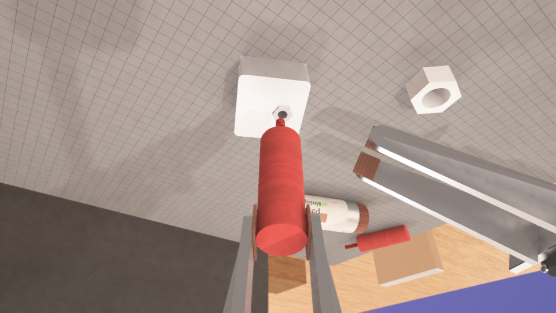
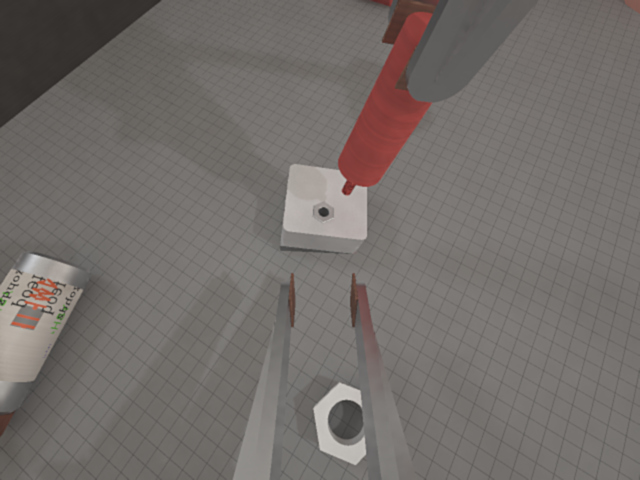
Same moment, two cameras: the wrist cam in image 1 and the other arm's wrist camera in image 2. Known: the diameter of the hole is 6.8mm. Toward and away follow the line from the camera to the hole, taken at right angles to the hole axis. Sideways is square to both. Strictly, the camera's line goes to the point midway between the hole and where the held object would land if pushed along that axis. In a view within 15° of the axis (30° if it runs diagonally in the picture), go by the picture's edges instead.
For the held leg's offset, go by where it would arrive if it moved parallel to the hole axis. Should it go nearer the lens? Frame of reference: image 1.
No
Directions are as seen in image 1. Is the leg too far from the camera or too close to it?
Too close to the camera, by 10.0 mm.
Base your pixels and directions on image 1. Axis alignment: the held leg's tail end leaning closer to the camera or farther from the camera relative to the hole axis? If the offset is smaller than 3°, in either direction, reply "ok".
closer
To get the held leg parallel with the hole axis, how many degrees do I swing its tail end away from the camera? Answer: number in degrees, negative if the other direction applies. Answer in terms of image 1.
5
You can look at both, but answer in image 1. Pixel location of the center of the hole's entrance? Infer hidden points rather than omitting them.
(282, 115)
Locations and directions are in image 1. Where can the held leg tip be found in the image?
(280, 121)
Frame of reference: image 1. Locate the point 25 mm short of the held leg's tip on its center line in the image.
(280, 144)
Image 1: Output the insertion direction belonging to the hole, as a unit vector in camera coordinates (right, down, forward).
[-0.05, -0.69, 0.72]
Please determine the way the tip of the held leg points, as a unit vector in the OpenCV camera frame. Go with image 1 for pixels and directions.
[0.00, -0.62, 0.78]
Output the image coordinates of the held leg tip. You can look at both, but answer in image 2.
(346, 191)
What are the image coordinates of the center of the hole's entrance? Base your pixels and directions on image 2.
(323, 211)
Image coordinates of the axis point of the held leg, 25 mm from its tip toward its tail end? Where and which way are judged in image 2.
(361, 164)
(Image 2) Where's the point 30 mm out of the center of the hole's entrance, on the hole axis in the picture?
(333, 187)
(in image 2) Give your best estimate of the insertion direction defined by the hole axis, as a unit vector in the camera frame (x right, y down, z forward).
[-0.16, 0.40, 0.90]
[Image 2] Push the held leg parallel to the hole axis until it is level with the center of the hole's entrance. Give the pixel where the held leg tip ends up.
(338, 207)
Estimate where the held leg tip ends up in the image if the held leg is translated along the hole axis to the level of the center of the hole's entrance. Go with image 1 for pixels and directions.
(278, 103)
